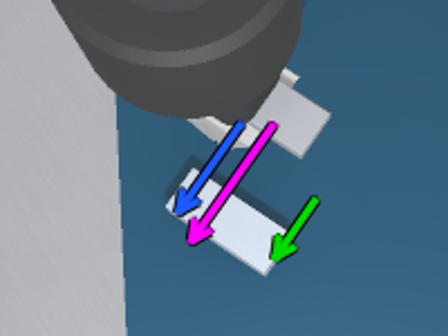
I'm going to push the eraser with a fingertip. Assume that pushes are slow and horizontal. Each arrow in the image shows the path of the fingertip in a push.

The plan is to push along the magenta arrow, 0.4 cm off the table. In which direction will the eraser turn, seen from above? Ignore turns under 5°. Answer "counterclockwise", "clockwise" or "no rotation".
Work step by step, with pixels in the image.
The push goes from (272, 125) to (191, 240).
In the image, it goes mostly down.
The center of mass is at (229, 222).
The push's line passes left of the center of mass.
Pushing down, left of the center of mass, turns it counterclockwise.
Answer: counterclockwise
